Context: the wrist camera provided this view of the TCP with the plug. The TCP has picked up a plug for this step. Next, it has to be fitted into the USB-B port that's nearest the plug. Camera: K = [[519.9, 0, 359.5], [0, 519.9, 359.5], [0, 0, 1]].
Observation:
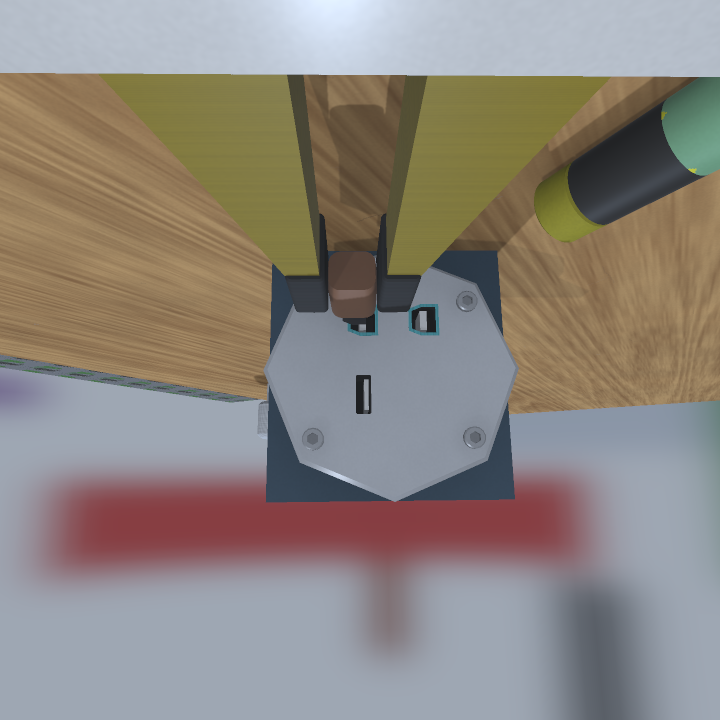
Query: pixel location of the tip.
[354, 312]
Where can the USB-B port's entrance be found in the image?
[362, 319]
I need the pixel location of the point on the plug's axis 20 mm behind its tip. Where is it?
[353, 290]
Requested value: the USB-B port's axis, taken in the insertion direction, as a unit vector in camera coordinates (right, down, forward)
[-0.02, 0.21, 0.98]
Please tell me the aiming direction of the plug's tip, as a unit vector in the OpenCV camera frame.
[0.01, 0.23, 0.97]
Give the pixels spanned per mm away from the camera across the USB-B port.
3.0
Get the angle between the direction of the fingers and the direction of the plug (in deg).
2°
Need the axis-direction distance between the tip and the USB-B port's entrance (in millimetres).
2.4 mm
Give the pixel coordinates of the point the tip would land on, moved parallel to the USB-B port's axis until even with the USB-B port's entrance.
[354, 315]
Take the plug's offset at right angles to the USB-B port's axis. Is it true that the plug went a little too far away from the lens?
Yes
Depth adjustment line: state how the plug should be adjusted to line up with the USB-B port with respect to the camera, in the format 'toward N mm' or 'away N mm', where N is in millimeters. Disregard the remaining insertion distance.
toward 1.4 mm
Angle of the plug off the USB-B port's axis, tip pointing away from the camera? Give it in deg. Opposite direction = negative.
-1
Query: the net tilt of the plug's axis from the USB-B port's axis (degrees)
2°
